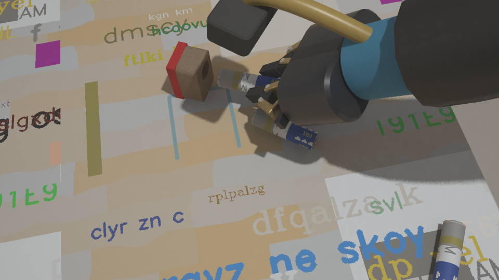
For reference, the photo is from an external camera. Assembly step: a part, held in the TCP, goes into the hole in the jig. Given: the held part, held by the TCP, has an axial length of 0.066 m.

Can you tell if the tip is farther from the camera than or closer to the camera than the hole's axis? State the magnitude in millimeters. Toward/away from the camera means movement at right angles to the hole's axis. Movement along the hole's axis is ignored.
Unclear from this view: somewhere between 9.0 mm closer and 5.0 mm farther. I'd look again from closer, or from another side.
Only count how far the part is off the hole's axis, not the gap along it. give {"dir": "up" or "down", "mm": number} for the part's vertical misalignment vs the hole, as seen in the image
{"dir": "down", "mm": 3.5}
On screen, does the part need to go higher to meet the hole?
Yes
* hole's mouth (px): (205, 70)
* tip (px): (220, 77)
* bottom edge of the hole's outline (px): (203, 79)
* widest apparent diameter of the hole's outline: 19 px
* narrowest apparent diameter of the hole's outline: 6 px
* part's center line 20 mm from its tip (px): (239, 81)
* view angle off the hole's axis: 72°
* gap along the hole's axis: 16.9 mm
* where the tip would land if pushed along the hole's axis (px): (204, 73)
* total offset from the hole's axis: 4.1 mm
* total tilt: 2°
